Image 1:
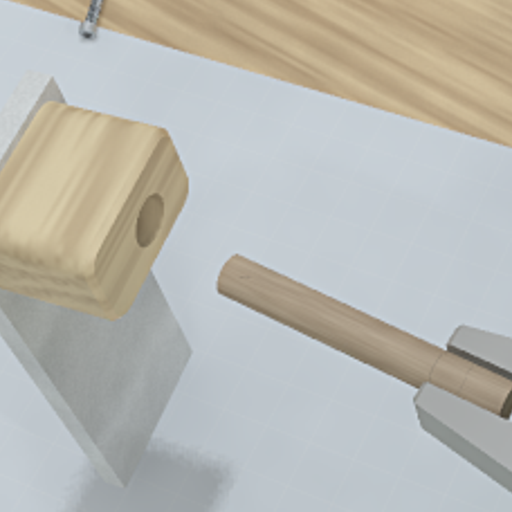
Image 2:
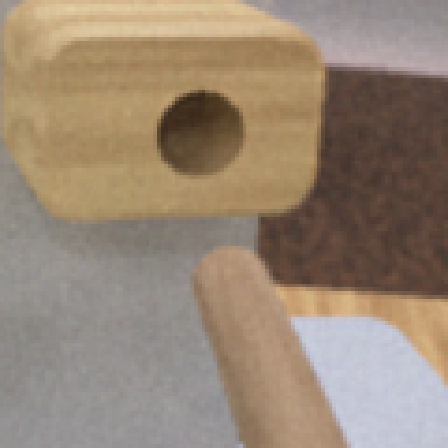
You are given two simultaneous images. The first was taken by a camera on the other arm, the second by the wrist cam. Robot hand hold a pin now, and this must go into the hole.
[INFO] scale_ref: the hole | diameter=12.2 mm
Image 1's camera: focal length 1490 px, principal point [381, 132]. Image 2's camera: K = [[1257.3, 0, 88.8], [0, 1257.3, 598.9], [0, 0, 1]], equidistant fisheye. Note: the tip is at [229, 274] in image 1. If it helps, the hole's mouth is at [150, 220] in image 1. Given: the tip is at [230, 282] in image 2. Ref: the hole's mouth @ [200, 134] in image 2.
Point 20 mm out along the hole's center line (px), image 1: [232, 242]
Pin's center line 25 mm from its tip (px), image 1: [324, 318]
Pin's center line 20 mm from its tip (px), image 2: [256, 348]
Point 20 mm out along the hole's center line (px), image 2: [250, 176]
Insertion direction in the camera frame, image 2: [-0.21, -0.57, 0.80]
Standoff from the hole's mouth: 16 mm
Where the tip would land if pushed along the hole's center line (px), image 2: [194, 242]
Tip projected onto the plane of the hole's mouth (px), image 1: [167, 257]
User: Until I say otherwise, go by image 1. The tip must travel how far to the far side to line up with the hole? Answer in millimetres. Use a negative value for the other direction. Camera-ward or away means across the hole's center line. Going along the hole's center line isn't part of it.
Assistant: -14
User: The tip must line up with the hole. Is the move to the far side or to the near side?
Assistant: Near side
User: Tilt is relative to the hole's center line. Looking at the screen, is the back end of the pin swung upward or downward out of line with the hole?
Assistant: downward
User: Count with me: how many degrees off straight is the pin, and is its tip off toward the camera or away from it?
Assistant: 4 degrees, away from the camera.
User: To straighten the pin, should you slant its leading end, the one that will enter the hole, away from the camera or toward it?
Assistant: toward
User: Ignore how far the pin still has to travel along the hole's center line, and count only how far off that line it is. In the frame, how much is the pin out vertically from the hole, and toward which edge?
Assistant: 7 mm, toward the bottom edge
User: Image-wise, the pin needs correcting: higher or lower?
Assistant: Higher
